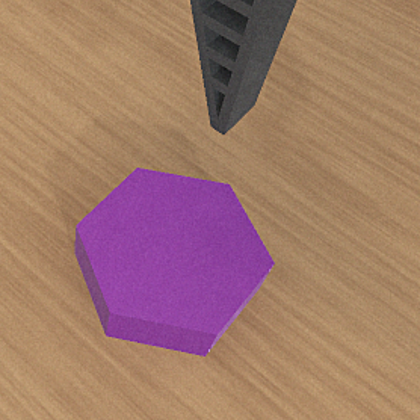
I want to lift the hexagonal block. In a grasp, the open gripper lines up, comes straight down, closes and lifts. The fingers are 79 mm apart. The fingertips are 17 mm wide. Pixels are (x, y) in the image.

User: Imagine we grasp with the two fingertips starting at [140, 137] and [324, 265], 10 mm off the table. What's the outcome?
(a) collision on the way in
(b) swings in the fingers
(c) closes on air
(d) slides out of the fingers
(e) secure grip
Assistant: d
